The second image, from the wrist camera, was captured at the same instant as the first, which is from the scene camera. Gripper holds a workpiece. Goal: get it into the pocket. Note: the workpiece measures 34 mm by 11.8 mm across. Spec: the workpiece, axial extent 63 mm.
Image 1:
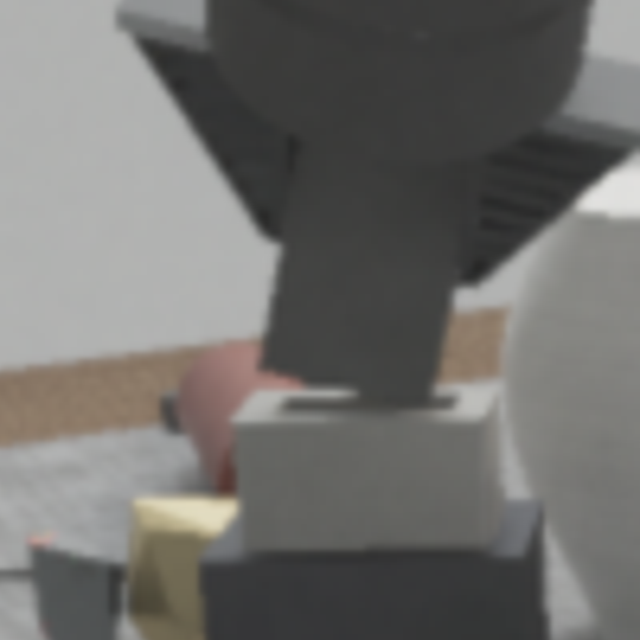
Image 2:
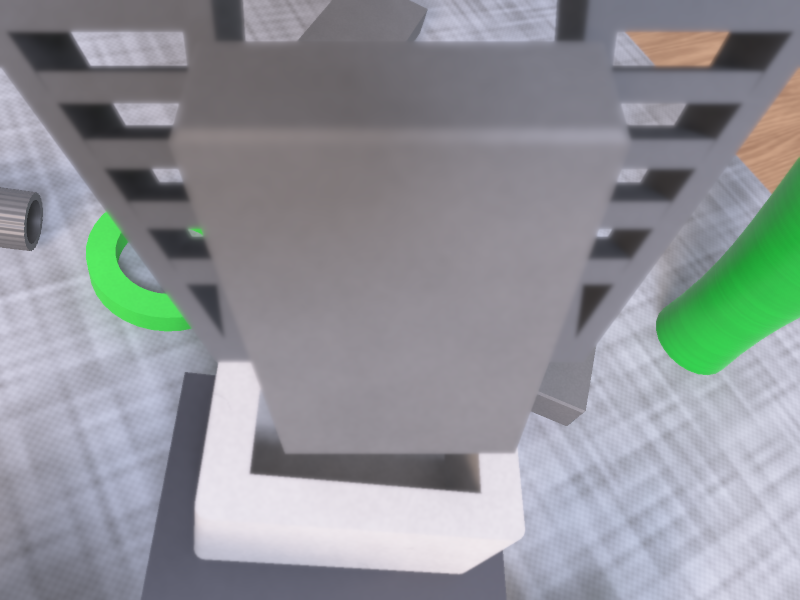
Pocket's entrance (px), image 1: (367,403)
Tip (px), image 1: (346,385)
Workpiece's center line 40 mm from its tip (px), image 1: (384,188)
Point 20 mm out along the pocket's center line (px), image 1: (361,303)
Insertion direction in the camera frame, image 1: [0.04, 0.96, 0.29]
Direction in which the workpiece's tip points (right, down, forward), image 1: [-0.22, 0.92, 0.32]
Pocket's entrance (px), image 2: (370,441)
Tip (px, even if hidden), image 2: (399,418)
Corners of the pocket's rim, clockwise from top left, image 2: (259,389), (476,413), (481,493), (249,474)
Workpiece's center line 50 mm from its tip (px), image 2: (399,195)
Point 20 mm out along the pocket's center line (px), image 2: (403,388)
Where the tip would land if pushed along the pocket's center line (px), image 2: (393,429)
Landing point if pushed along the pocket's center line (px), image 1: (347,406)
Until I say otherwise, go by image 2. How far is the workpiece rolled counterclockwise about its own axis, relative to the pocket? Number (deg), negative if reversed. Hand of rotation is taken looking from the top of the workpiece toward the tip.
0
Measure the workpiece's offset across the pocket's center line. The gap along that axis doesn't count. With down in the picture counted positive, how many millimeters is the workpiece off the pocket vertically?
-2.4 mm
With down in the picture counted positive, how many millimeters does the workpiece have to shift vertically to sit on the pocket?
2.4 mm
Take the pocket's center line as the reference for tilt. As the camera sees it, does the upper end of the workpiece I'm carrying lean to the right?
No
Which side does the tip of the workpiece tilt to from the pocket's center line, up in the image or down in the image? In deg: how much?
Down, 1 degree
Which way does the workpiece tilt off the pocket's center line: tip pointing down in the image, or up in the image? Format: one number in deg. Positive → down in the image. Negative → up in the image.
+1
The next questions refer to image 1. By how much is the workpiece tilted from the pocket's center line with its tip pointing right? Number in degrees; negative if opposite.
-14
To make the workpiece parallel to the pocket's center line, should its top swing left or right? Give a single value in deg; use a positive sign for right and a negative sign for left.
-14
